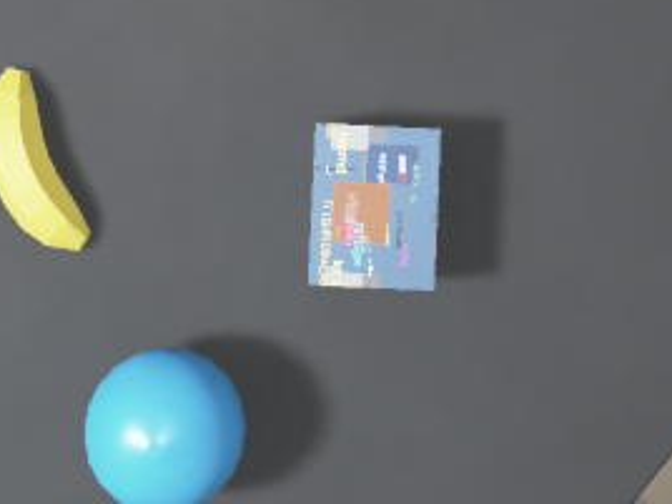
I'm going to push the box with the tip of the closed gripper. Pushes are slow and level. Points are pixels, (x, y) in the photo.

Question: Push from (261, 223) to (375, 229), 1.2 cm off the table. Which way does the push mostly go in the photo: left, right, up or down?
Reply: right

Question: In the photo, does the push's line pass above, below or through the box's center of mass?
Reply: Below it

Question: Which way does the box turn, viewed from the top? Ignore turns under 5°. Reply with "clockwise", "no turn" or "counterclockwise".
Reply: counterclockwise
